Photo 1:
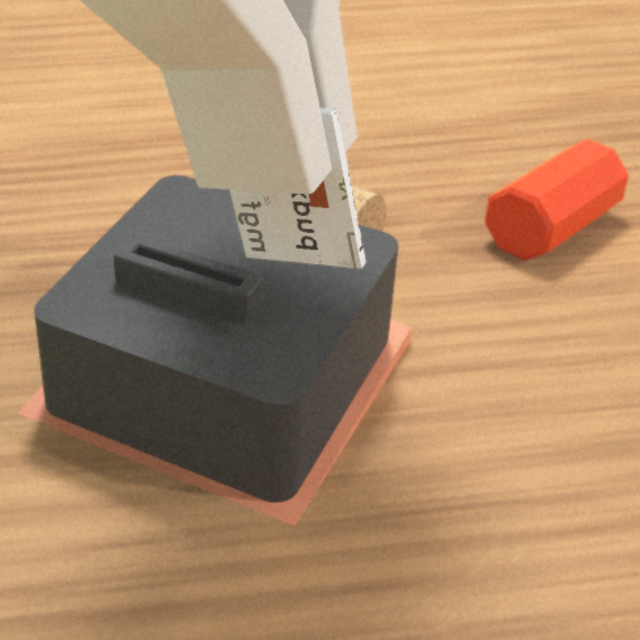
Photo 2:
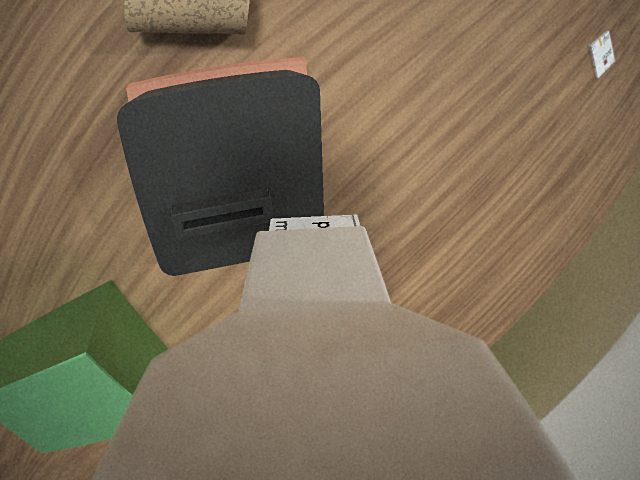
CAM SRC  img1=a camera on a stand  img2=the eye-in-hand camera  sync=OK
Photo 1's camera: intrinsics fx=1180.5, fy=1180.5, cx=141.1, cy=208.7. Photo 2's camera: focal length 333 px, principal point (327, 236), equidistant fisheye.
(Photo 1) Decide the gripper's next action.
Tilt the grasped card's tail end 13° right and 5° towards the camera, pivoting on its leading end. Shift the grasped card 22.8 mm left and 10.9 mm away from the camera. Then push it straight in.
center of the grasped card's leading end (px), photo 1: (304, 260)
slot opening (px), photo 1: (187, 264)
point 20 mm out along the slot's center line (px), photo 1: (185, 182)
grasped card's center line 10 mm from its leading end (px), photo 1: (294, 215)
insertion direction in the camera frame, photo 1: [0.04, 0.82, 0.57]
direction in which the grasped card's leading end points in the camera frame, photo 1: [0.25, 0.85, 0.46]
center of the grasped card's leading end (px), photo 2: (314, 219)
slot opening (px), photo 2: (222, 218)
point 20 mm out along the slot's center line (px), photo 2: (225, 257)
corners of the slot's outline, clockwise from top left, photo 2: (181, 222), (262, 207), (263, 215), (183, 230)
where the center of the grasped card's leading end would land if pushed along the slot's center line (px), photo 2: (305, 204)
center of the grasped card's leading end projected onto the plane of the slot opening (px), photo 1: (302, 301)
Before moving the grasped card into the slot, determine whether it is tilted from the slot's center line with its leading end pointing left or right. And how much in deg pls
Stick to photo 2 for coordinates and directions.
right, 14°
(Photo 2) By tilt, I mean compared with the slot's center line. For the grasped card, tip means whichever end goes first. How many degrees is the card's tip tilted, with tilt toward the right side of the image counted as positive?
14°
